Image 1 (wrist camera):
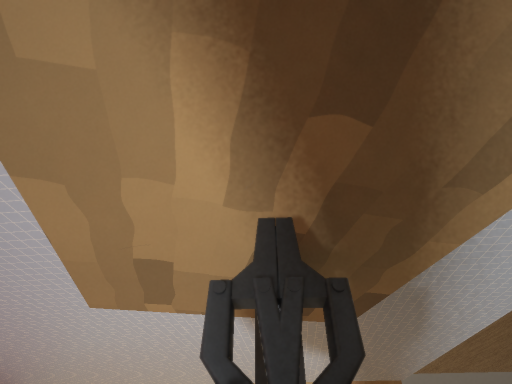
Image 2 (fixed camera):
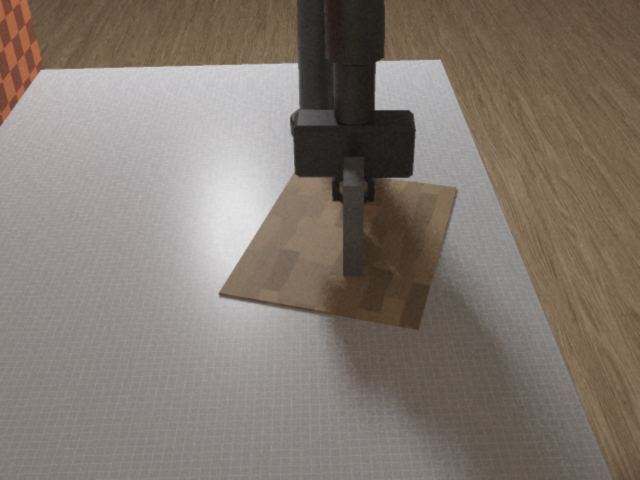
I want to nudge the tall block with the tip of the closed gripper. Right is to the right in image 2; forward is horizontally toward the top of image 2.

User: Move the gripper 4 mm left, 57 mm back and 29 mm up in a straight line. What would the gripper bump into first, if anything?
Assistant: The tall block
